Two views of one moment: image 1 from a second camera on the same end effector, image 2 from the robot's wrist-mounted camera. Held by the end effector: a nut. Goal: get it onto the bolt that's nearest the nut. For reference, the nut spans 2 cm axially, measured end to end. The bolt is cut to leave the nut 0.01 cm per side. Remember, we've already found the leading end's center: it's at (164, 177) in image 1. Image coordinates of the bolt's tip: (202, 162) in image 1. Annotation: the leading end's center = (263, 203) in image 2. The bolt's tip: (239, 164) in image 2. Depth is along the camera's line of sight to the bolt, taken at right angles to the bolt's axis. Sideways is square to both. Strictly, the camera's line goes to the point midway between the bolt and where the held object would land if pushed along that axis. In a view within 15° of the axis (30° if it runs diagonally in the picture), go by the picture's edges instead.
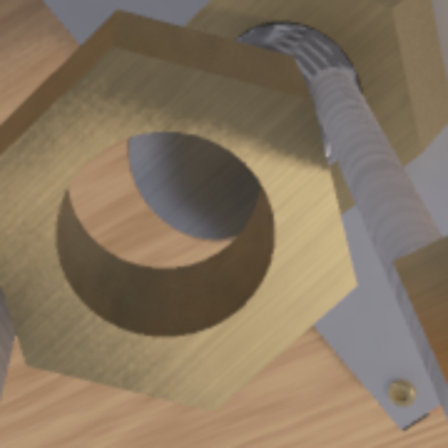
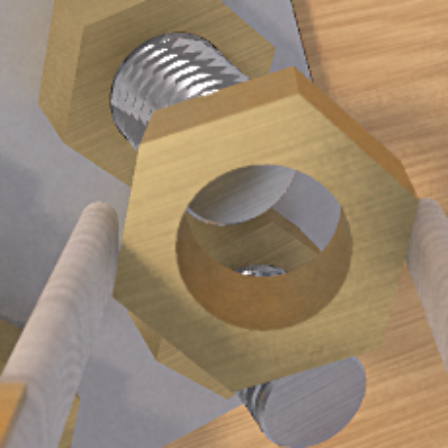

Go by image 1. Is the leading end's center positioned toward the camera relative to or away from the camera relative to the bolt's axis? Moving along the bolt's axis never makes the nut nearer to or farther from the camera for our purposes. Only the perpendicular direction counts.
Toward

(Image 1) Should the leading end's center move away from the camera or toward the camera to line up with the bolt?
Away

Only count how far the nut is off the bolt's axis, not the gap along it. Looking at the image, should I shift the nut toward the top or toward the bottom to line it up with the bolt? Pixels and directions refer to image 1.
Shift it toward the bottom of the image.

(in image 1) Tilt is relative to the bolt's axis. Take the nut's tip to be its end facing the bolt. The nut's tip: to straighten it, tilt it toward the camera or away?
Toward, by 21°.

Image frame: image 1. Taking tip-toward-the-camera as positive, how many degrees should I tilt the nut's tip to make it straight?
21 degrees

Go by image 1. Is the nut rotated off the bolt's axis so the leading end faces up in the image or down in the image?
Up
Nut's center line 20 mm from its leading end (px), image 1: (165, 235)
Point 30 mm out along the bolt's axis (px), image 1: (95, 244)
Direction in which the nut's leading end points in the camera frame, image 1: [-0.01, -0.28, 0.96]
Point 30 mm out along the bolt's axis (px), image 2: (321, 250)
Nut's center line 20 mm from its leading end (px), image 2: (264, 248)
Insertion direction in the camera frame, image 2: [-0.41, -0.41, 0.81]
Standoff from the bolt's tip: 11.4 mm
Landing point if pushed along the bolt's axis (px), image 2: (235, 173)
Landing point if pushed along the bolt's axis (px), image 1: (201, 150)

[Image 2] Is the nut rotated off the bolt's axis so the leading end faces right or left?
Right
